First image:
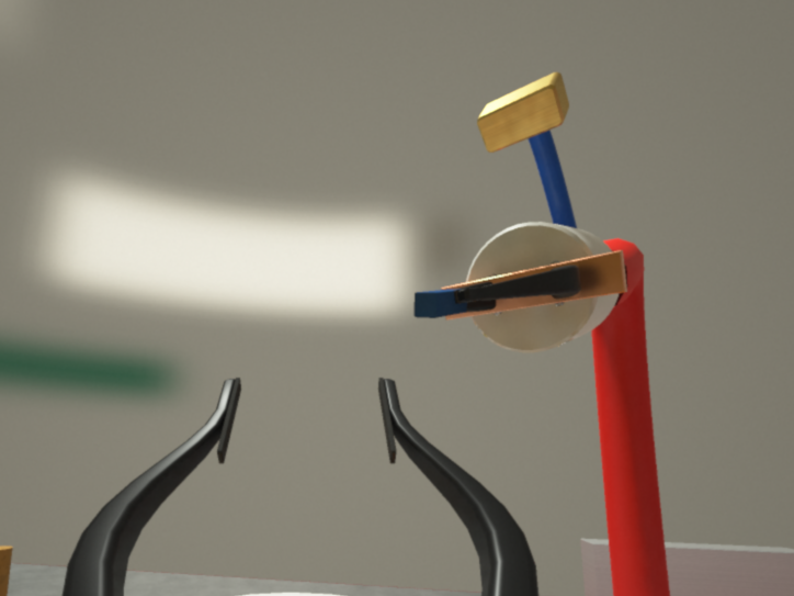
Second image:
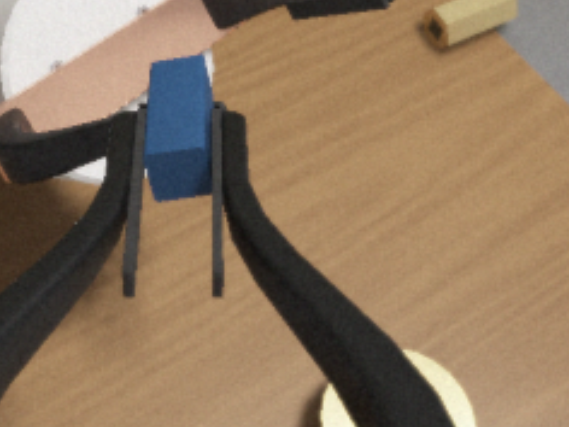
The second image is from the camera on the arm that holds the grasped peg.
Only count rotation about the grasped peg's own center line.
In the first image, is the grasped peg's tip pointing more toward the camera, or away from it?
Toward

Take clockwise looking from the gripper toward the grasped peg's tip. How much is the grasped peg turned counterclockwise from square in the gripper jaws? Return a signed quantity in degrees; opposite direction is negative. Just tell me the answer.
11

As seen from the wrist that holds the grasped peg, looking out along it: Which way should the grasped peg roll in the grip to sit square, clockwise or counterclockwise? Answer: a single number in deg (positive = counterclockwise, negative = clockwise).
-11

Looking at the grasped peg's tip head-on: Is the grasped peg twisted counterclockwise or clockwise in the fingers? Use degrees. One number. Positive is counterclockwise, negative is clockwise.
-11

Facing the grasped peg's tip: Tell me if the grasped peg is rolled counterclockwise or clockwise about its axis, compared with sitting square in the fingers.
Clockwise
